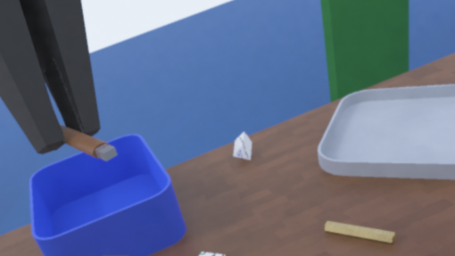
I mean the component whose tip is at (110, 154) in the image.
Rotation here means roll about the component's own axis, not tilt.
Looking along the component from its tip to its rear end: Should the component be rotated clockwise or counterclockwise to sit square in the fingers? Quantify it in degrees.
Clockwise, 10 degrees
